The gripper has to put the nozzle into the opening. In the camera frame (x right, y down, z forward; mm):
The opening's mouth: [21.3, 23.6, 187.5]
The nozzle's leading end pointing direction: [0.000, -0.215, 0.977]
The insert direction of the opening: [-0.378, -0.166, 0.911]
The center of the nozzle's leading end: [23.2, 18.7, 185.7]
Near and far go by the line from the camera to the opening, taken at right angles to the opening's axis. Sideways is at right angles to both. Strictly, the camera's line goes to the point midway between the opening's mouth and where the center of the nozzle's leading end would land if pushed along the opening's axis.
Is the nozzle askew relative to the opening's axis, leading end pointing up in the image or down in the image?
up
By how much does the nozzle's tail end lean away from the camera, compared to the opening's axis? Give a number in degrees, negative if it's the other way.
-18
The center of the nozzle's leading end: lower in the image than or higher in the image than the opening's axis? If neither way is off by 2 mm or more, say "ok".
higher
